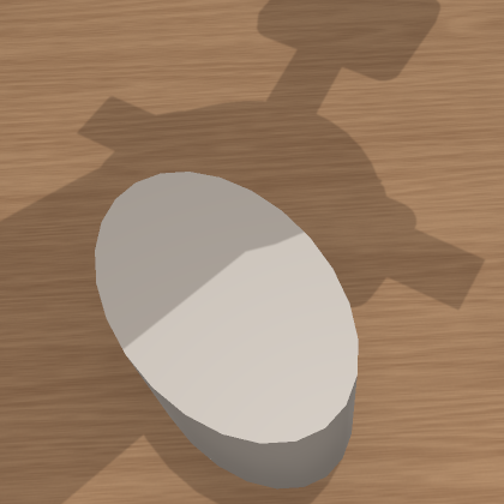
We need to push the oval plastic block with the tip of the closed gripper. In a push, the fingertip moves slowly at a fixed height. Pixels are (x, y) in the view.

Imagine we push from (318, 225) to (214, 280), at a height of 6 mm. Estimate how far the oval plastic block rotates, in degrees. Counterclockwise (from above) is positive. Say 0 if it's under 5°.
27
